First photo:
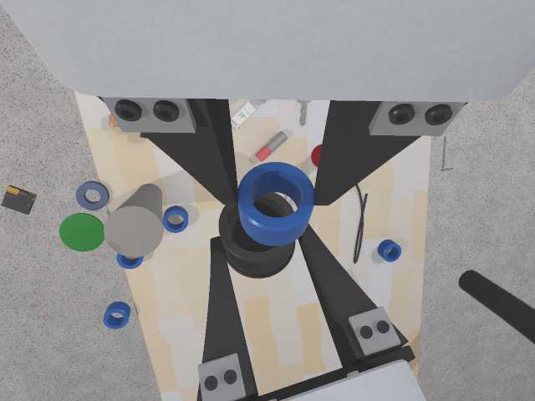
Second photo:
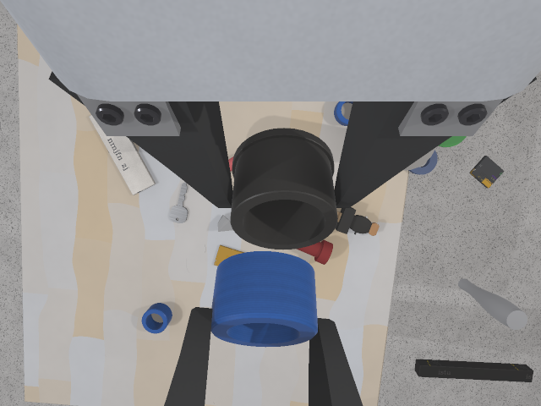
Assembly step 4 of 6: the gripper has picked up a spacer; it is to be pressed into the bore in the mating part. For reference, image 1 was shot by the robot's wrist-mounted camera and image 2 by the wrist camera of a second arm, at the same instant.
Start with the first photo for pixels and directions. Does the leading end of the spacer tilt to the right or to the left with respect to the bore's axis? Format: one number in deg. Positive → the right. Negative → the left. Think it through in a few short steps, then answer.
Leading end at (274, 212)
20 mm back along its center line: (276, 193)
If it were straight, that would be at (275, 193)
The difference has a component of 0.8 px to the right
At about 2.32 px/mm, that's 0.8 / 2.32 = 0.3 mm
Its rear end leans asin(0.3 / 20) = 1° that way, so its leading end points to the left
=> -1
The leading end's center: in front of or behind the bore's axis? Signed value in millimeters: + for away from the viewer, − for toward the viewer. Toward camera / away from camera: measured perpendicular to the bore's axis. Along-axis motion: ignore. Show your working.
The first photo: leading end at (274, 212), bore at (257, 222)
The second photo: leading end at (265, 274), bore at (283, 224)
Let g be the gap along the axis, d the offset away from the first photo's camera, and s the offset to the right in the first photo
s ≈ 8.7 mm
In the first photo it looks 4.4 mm out along the axis: 0.39 g + 0.92 d - 0.06 s = 4.4
In the second photo it looks 17.3 mm out along the axis: 0.84 g + 0.52 d - 0.16 s = 17.3
Solving: g = 25.7 mm, d = -5.5 mm
=> -5.5
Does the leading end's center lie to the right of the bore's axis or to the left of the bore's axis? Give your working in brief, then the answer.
Leading end at (274, 212), bore at (257, 222)
Gap along the axis ≈ 25.7 mm
Pushed straight in, it lands at (273, 232)
Its miss has a component of 15.6 px to the right
Scale that way ≈ 1.79 px/mm
Offset = 15.6 / 1.79 = 8.7 mm
=> Right
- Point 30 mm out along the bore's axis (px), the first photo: (256, 198)
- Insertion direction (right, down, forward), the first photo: [-0.02, 0.45, 0.89]
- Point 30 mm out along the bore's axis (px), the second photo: (285, 294)
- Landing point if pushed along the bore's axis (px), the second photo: (267, 213)
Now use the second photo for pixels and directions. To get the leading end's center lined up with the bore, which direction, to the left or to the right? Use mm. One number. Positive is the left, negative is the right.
-6.8
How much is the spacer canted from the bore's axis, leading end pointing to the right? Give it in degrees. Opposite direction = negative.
1
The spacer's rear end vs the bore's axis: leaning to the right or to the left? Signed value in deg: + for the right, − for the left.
-1
